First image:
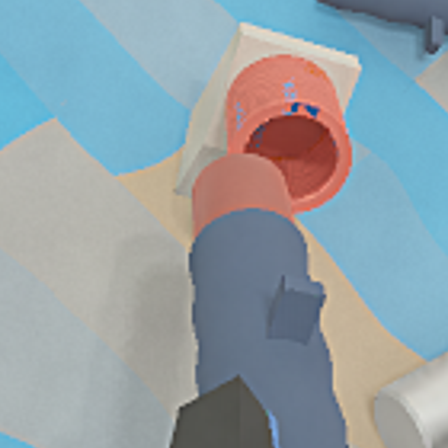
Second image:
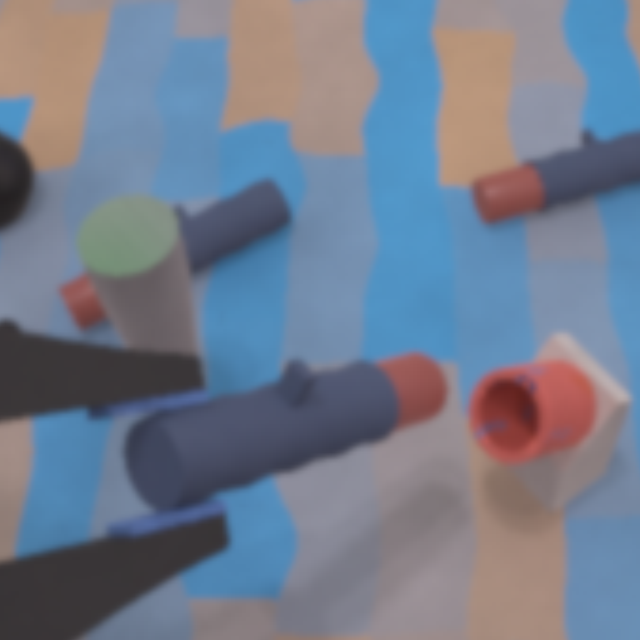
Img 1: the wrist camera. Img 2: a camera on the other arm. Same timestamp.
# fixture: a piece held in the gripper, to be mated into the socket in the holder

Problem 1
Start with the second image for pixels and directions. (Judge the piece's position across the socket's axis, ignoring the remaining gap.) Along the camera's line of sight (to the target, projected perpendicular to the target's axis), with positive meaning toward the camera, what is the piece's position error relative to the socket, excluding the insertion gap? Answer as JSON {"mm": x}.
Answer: {"mm": -6}
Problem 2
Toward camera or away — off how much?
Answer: 6 mm away from the camera.
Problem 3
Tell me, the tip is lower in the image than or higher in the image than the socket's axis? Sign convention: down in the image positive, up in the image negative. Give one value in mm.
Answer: -12
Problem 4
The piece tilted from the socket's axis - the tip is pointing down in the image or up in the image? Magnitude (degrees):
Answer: 4 degrees up
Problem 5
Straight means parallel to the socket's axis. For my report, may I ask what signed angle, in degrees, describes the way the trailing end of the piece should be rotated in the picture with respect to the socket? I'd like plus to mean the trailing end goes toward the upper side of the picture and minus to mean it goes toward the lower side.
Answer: +4°
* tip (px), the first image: (239,192)
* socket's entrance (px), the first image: (290,159)
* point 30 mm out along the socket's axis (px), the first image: (303,235)
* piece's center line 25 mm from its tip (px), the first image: (250,274)
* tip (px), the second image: (420,386)
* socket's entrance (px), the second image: (507,416)
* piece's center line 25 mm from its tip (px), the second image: (353,405)
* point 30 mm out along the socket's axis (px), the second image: (437,433)
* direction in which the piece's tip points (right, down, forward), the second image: [0.64, -0.21, 0.73]
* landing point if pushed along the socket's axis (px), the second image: (481,375)
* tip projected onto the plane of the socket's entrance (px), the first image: (234,130)
